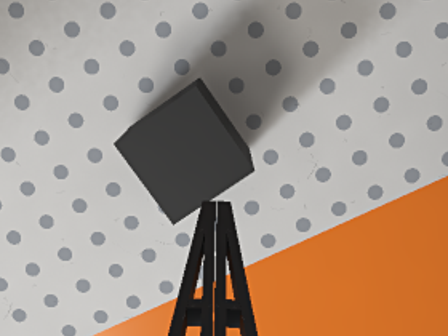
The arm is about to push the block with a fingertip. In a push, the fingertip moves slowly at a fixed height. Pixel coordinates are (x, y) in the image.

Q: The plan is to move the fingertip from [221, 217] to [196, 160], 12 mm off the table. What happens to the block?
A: It slides along with almost no turn.
